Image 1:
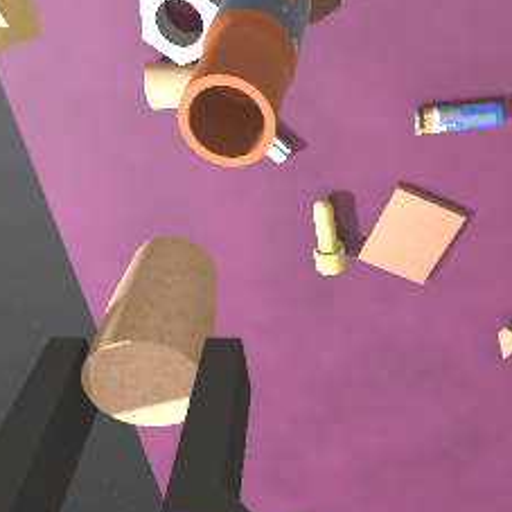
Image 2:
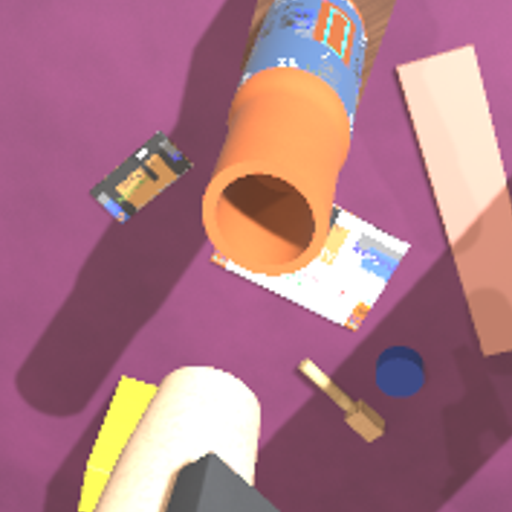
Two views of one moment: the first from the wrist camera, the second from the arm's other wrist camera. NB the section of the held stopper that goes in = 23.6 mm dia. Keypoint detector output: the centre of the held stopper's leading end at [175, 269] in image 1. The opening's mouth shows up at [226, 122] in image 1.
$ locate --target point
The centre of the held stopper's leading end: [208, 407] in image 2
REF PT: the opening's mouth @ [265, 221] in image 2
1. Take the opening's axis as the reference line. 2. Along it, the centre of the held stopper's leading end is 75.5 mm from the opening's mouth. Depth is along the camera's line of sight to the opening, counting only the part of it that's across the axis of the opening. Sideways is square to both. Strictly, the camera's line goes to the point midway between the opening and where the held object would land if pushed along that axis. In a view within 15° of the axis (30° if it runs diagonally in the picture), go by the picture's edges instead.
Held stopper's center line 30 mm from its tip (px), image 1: [153, 353]
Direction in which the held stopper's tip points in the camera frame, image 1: [-0.06, -0.68, 0.73]
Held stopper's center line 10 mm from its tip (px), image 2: [196, 443]
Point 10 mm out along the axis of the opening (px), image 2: [260, 241]
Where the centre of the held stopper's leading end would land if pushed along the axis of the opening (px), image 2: [262, 214]
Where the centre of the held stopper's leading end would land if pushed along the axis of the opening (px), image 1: [225, 127]

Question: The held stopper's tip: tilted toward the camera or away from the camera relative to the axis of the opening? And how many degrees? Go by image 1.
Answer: Away, 2°

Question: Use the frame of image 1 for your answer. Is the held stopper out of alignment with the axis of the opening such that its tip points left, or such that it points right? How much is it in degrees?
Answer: Left, 3°

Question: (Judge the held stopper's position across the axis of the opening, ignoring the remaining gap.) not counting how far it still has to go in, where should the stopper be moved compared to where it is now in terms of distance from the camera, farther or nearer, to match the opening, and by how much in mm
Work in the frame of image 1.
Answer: nearer, 2 mm

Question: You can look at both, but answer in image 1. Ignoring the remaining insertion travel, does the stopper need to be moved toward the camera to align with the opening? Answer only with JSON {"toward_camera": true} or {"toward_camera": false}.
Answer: {"toward_camera": true}
